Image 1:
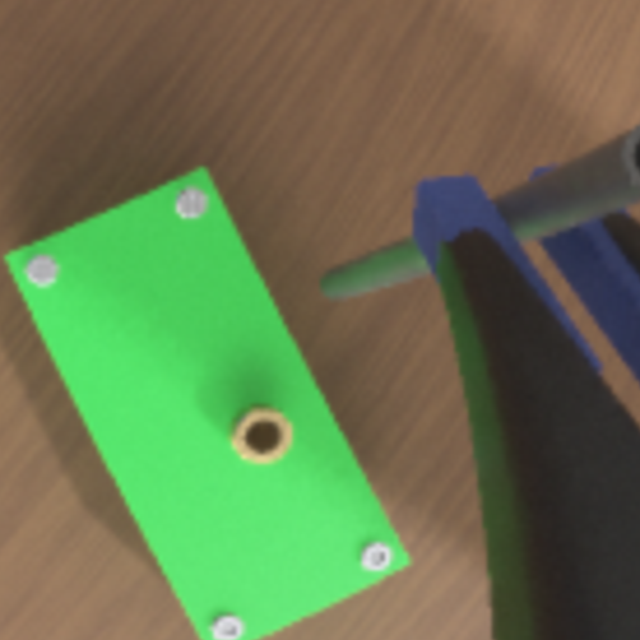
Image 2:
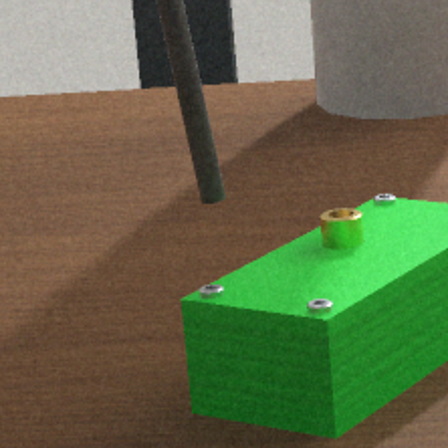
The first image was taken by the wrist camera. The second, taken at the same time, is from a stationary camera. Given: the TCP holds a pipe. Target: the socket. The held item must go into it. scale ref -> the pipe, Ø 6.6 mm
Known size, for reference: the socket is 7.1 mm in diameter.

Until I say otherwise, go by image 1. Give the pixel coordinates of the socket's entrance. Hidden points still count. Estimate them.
[263, 436]

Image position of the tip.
[337, 283]

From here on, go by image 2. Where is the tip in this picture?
[213, 199]

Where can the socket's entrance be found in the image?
[340, 213]

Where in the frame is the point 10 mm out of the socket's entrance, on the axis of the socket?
[338, 177]

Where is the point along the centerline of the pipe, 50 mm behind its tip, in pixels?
[172, 15]

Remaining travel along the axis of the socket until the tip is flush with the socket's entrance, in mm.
7.9 mm

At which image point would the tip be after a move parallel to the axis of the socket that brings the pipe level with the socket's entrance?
[216, 228]

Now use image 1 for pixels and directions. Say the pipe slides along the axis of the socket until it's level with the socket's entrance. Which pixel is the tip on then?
[329, 281]

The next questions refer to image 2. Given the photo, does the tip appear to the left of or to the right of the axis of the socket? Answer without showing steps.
Left

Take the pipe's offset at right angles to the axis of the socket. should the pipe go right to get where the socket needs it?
yes

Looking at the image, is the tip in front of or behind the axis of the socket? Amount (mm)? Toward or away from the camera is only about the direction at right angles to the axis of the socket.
In front, 4.1 mm

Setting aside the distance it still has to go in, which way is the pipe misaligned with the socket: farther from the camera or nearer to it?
Nearer

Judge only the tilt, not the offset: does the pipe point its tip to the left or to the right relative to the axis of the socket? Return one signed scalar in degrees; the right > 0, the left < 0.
7

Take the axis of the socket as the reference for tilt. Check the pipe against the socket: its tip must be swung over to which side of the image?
Left

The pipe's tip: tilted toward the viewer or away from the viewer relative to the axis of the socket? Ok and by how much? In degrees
Away, 2°

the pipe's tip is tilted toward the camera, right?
no

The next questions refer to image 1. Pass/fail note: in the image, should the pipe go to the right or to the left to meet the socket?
To the left

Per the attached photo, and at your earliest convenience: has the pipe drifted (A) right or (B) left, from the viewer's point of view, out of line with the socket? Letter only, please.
A
